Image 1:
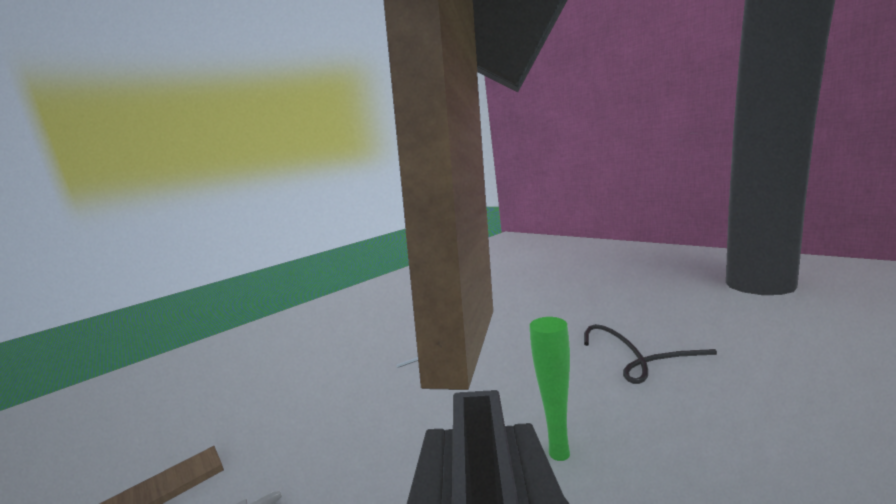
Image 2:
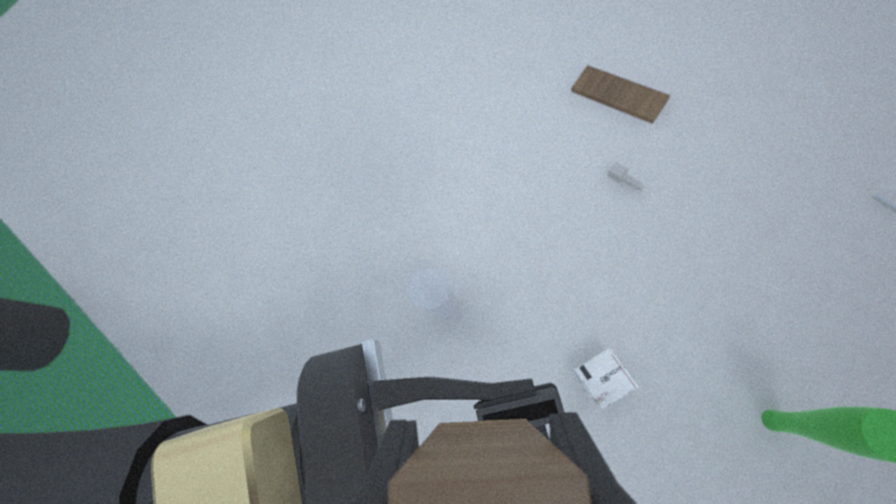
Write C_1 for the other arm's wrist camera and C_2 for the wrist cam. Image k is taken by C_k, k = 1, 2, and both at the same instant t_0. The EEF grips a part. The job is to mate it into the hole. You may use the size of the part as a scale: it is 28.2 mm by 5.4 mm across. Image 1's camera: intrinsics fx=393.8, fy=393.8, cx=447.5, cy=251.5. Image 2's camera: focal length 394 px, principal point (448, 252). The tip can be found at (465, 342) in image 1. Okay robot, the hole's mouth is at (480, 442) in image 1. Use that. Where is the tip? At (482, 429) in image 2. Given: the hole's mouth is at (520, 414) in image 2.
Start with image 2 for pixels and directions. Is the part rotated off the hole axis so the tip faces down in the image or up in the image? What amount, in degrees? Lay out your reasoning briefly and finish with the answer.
Tip at (482, 429)
50 mm back along its center line: (485, 461)
If it were straight, that would be at (456, 467)
The difference has a component of 6.5 px up in the image
At about 5.41 px/mm, that's 6.5 / 5.41 = 1.2 mm
Its rear end leans asin(1.2 / 50) = 1° that way, so its tip points down in the image
So: down, 1°

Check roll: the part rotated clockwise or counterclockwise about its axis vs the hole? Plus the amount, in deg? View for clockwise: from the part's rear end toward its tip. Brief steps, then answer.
Across its tip, its midline runs from (439, 431) to (526, 427)
Matched to the hole, that would run from (440, 439) to (525, 419)
So it's rolled about 10° clockwise
So: clockwise, 10°

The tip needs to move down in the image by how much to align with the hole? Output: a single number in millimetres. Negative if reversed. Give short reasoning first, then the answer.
Tip at (482, 429), hole at (520, 414)
Gap along the axis ≈ 27.3 mm
Pushed straight in, it lands at (490, 419)
Its miss has a component of 4.8 px down in the image
Scale that way ≈ 2.77 px/mm
Offset = 4.8 / 2.77 = 1.7 mm
So: -1.7
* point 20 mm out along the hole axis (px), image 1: (472, 347)
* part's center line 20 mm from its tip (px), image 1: (454, 202)
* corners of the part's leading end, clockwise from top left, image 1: (463, 312), (493, 312), (468, 391), (420, 389)
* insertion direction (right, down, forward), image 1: [0.09, 0.96, 0.26]
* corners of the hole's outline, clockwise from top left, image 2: (482, 415), (554, 398), (559, 414), (486, 431)
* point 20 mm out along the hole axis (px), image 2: (518, 421)
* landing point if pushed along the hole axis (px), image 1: (478, 495)
